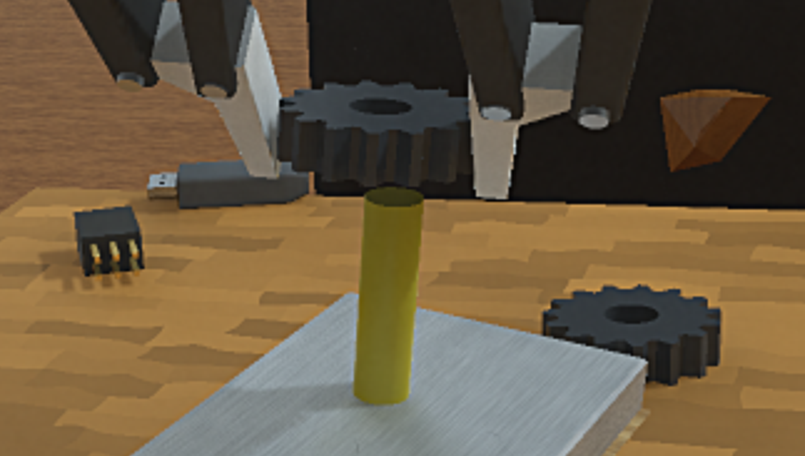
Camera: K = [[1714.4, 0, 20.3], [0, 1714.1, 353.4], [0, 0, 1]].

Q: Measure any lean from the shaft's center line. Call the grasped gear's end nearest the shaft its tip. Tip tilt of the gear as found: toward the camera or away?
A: As found, the tip is tilted 2° toward the camera.
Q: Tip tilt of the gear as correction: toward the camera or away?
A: As correction, the tip should be tilted 2° away from the camera.
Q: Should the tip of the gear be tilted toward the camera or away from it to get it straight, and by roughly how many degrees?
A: Away from the camera, 2°
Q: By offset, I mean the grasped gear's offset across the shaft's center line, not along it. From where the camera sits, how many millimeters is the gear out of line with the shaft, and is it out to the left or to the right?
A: 3.6 mm, to the left
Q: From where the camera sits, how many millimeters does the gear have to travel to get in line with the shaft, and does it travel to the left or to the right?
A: 3.6 mm, to the right
